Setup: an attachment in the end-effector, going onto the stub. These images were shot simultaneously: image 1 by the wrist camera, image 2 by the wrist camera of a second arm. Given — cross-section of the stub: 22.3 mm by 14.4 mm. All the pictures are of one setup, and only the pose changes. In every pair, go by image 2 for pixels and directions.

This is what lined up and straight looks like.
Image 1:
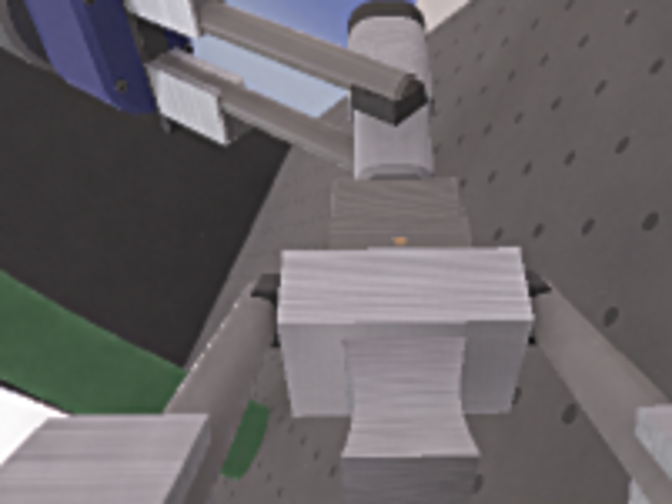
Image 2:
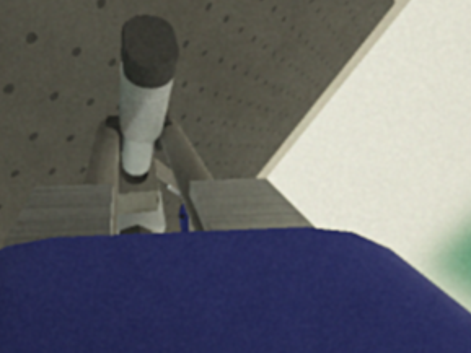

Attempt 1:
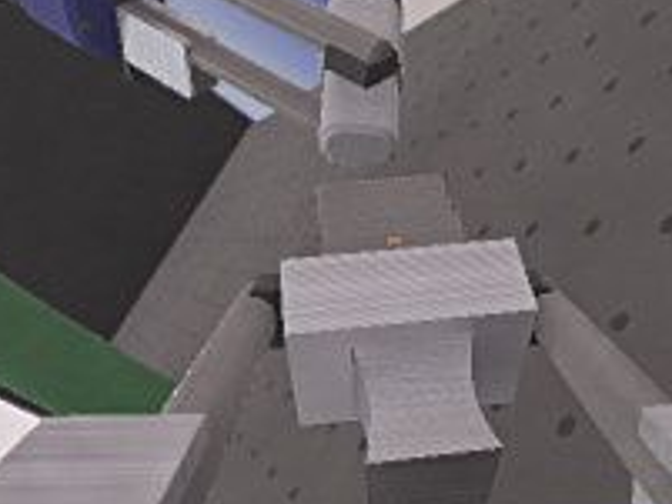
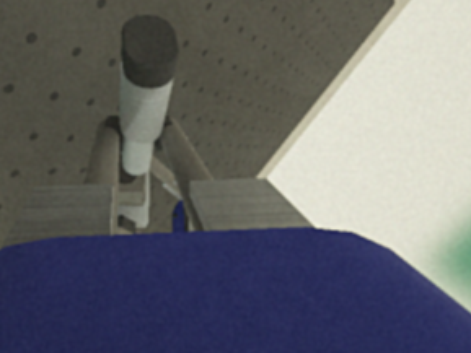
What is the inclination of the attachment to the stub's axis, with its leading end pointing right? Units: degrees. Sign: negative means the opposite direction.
2
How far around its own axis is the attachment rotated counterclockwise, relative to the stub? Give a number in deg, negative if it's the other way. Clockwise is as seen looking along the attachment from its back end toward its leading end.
8
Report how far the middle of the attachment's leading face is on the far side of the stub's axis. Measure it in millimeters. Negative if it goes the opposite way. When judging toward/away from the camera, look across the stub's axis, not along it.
5.8

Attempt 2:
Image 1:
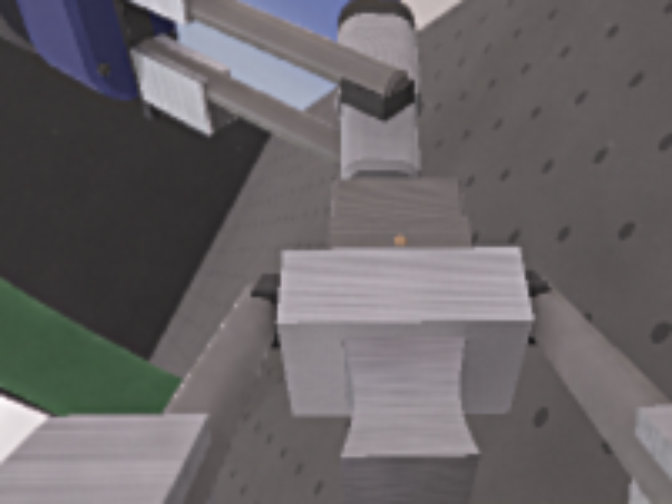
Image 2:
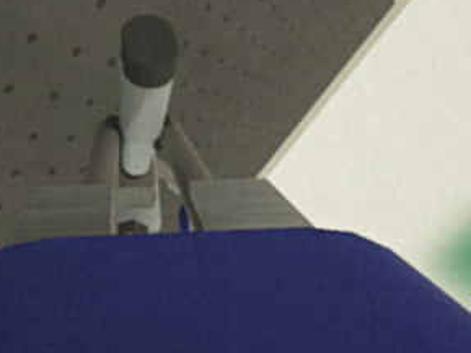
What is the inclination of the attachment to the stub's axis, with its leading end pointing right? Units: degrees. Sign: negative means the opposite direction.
0
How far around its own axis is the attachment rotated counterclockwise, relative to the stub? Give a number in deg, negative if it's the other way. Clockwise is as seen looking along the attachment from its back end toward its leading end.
3
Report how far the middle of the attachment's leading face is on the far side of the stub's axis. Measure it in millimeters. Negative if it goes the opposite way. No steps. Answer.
3.6

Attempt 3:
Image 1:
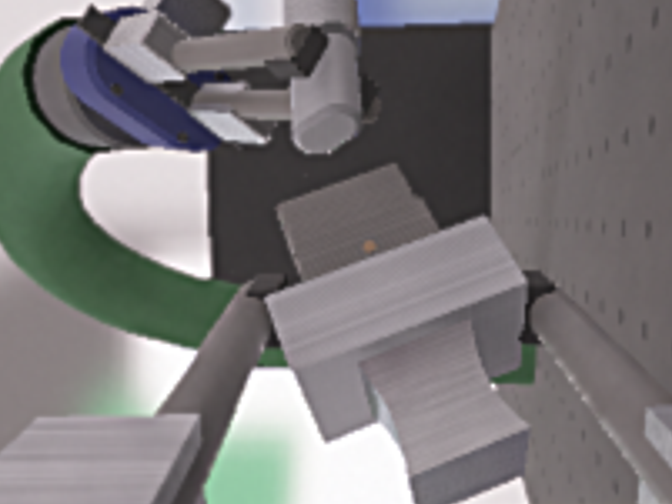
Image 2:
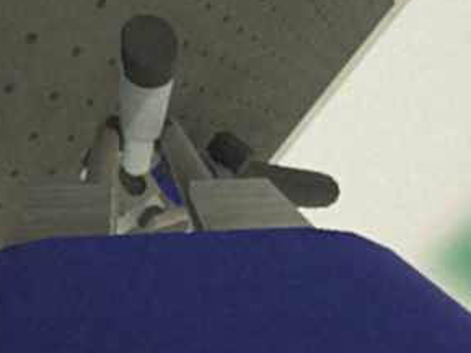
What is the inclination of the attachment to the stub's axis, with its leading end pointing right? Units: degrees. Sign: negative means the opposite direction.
10
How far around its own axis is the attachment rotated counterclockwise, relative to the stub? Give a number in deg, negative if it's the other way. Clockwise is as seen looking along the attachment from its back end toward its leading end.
-29
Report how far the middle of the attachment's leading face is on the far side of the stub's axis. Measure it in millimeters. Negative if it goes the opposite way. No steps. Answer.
4.0

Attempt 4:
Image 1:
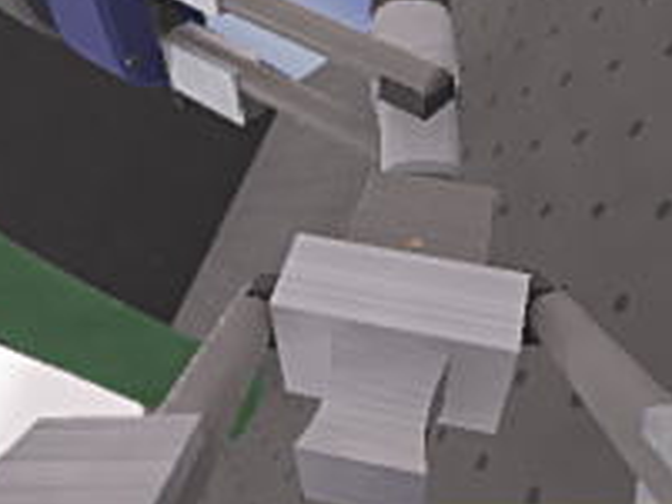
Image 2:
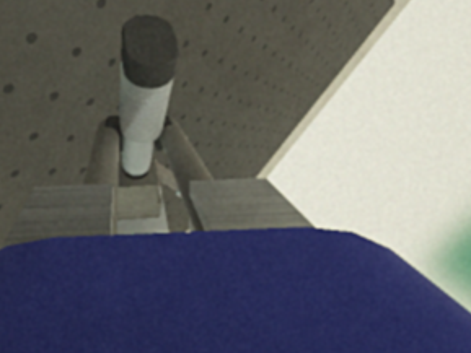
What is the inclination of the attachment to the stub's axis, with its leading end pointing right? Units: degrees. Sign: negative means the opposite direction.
-3
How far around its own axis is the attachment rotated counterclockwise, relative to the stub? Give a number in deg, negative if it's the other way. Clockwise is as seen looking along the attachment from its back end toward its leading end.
2
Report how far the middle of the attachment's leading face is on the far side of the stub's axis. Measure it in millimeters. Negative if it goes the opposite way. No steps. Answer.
1.8
